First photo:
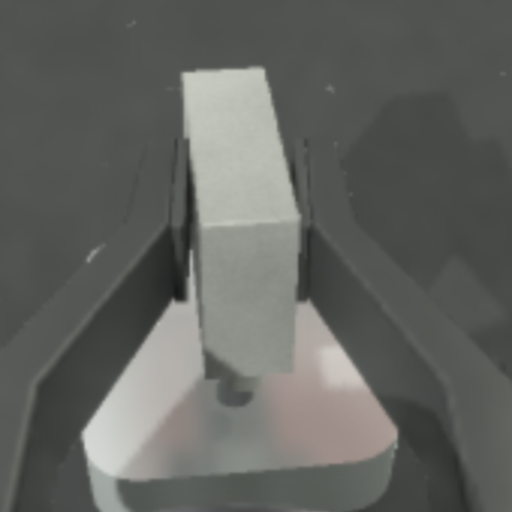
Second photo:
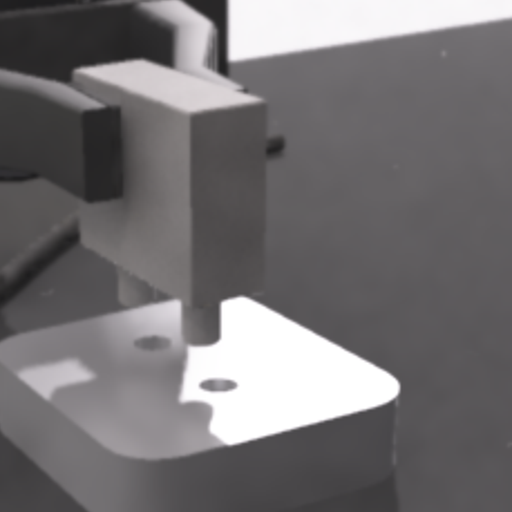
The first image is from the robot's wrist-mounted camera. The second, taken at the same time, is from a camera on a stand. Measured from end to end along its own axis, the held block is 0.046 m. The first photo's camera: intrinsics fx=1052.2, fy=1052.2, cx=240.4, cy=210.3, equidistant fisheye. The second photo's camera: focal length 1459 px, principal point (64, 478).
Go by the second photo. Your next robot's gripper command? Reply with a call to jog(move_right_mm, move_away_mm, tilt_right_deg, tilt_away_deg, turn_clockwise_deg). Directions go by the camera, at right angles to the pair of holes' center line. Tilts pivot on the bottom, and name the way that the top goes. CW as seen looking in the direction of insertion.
jog(3.1, -2.7, 0, 0, 0)
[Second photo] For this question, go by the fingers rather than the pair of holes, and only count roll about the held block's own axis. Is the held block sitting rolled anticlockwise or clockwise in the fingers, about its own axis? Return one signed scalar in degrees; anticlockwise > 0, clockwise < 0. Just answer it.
6
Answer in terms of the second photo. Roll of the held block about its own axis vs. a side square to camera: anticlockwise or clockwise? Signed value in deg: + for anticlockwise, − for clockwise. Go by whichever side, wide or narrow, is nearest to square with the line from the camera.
29
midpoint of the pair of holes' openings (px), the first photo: (227, 344)
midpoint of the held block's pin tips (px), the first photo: (236, 330)
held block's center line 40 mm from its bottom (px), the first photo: (235, 165)
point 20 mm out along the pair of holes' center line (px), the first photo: (226, 271)
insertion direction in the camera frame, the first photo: [0.00, 0.78, 0.63]
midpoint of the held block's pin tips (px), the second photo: (168, 320)
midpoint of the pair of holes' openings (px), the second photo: (185, 363)
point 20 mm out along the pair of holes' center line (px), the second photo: (183, 265)
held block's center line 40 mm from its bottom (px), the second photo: (164, 115)
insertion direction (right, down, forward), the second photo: [0.05, 0.89, 0.45]
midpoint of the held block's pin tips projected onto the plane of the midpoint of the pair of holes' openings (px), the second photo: (169, 358)
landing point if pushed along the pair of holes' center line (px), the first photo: (236, 357)
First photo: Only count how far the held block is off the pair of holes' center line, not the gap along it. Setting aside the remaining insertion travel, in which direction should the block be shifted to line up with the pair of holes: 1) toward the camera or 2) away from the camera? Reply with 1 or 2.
2
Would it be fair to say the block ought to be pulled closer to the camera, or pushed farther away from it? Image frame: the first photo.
pushed
